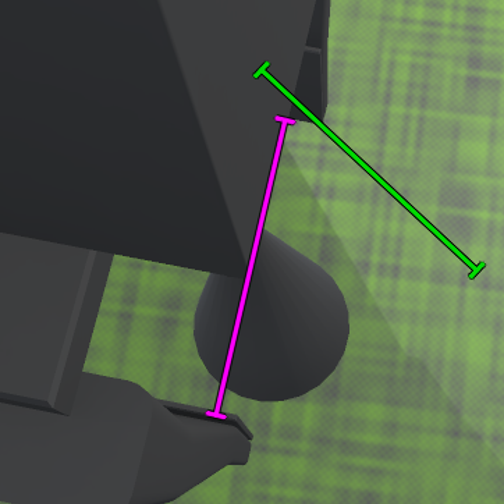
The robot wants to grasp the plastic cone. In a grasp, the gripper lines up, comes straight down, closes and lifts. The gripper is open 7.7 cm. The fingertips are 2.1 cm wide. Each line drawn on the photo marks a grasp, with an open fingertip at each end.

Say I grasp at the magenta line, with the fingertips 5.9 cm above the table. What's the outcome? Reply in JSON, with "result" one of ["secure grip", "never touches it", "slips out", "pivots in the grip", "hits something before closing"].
{"result": "secure grip"}
